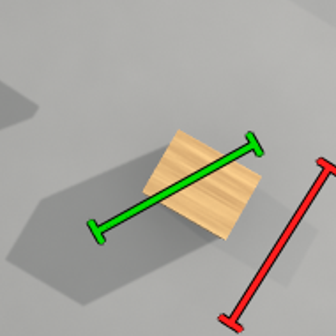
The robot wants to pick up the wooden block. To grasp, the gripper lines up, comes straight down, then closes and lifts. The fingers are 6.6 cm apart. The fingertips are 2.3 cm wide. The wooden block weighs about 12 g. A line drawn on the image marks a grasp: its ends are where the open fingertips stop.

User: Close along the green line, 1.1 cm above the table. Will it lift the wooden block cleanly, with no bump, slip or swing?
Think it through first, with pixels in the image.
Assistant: Open fingertips: (96, 231) and (254, 144)
Way in: clear.
The fingers overlap it by 1.4 cm from their tips.
Width at the pads: 3.1 cm
Once gripped, the pads press on it head-on.
Weight: about 12 g
Center of mass: (200, 186), 0.4 cm horizontally from the middle of where it's gripped
The pads can hold that.
Answer: Yes.
